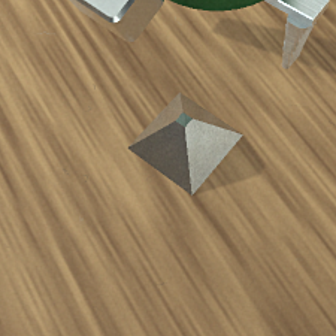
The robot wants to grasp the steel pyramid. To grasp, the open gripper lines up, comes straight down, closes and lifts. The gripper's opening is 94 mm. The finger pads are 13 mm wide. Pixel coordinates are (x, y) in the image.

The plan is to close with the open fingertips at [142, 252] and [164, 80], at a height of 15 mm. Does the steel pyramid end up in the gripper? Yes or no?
No
